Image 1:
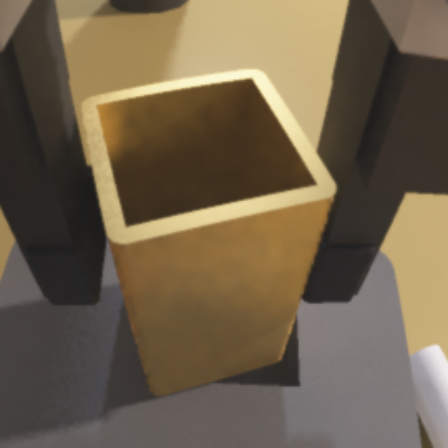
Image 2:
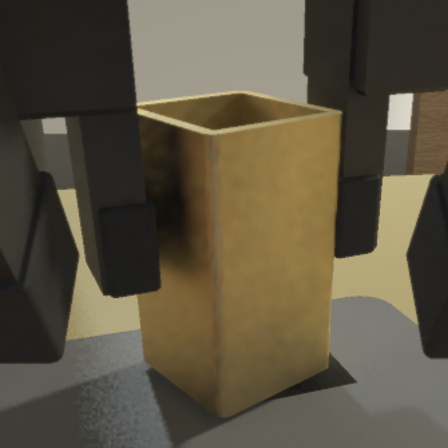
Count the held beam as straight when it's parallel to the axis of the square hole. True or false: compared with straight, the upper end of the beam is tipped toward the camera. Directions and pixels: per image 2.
True

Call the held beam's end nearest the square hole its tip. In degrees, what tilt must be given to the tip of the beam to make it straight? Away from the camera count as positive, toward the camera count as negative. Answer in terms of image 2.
-2.2°

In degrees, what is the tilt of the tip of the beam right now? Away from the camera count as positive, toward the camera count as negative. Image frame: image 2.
+2.2°

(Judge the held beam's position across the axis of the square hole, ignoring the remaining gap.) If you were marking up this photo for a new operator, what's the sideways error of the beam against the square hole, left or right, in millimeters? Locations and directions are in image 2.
Left, 6.4 mm

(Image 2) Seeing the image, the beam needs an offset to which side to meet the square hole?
The right

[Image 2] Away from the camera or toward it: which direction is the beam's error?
Toward the camera.

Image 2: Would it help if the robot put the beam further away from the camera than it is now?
Yes

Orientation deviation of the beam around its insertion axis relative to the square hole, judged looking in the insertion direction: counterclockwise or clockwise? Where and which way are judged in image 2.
counterclockwise

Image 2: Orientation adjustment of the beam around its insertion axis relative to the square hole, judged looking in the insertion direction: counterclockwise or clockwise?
clockwise

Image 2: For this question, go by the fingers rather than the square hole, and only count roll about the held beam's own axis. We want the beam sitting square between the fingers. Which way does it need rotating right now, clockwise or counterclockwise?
It needs rotating clockwise, by 16.2°.
